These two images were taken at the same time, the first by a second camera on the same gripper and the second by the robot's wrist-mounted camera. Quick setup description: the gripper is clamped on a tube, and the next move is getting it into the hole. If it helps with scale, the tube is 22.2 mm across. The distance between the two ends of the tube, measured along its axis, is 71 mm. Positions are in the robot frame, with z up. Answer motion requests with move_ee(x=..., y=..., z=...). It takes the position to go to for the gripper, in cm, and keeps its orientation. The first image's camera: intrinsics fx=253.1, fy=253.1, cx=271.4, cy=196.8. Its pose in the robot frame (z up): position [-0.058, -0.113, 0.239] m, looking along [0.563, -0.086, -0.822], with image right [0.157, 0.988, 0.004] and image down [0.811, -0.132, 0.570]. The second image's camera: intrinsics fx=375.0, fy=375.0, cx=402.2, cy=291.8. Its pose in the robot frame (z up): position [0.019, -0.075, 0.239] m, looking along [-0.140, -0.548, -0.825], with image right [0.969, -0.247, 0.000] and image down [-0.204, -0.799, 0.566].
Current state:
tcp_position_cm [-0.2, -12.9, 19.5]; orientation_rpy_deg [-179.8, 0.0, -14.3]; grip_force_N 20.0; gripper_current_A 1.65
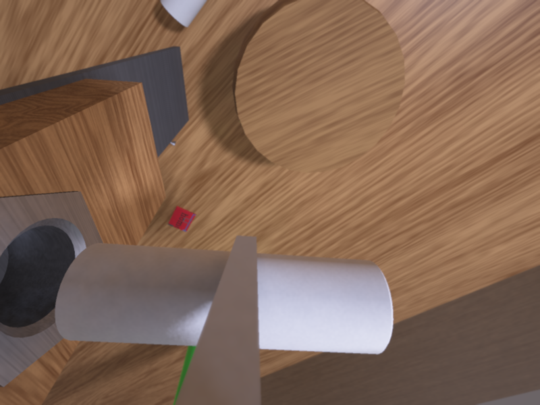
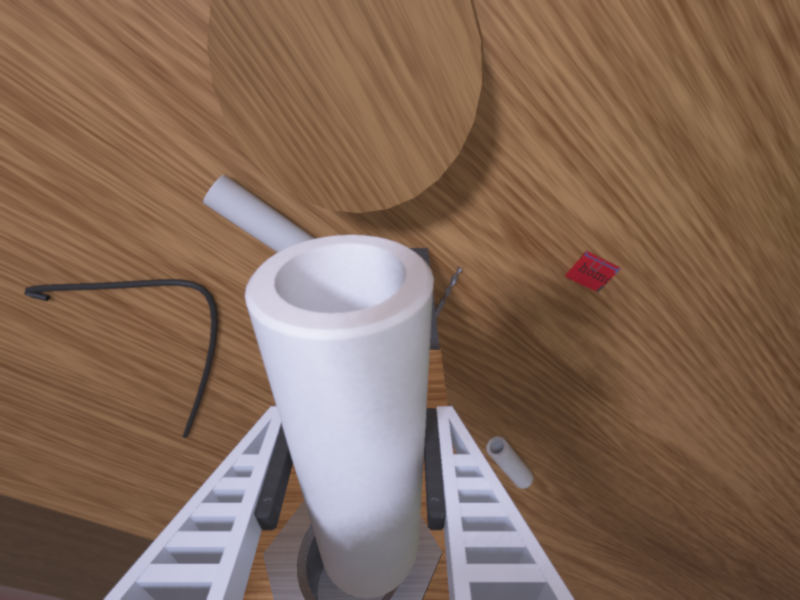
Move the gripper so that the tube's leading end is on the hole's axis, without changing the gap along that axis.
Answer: move_ee(x=-0.7, y=-12.8, z=19.5)
